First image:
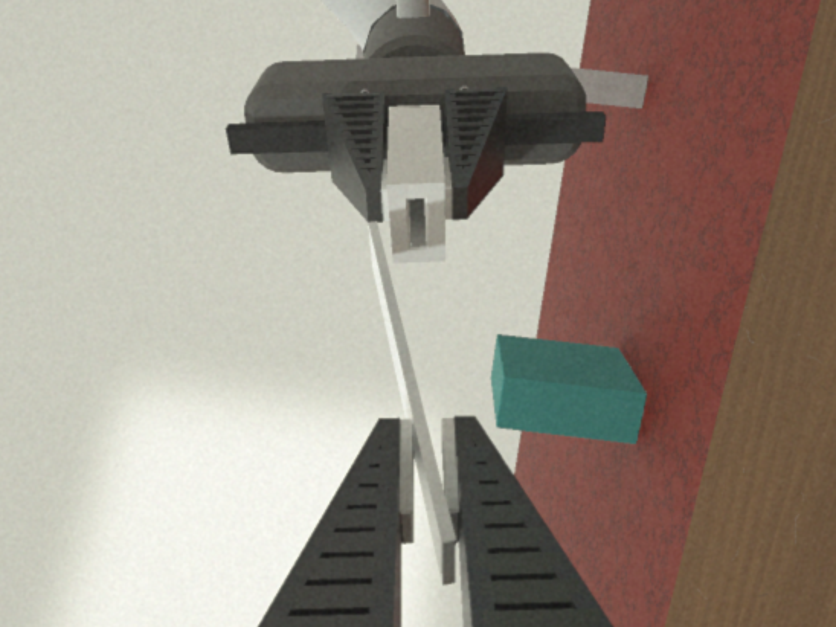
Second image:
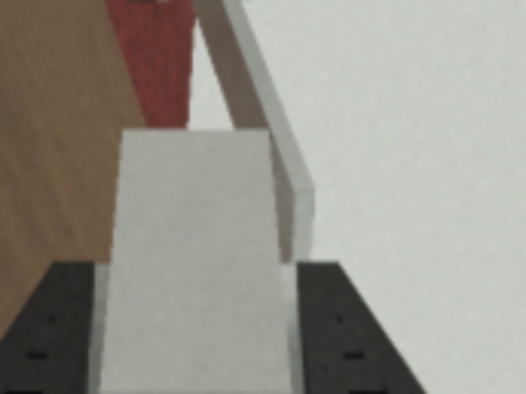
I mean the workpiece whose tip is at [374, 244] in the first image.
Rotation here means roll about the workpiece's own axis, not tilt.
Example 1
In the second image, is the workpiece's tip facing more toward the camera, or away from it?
toward
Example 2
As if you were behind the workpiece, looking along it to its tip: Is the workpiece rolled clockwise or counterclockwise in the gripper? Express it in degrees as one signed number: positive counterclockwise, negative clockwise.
+0.3
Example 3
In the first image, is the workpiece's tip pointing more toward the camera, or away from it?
away
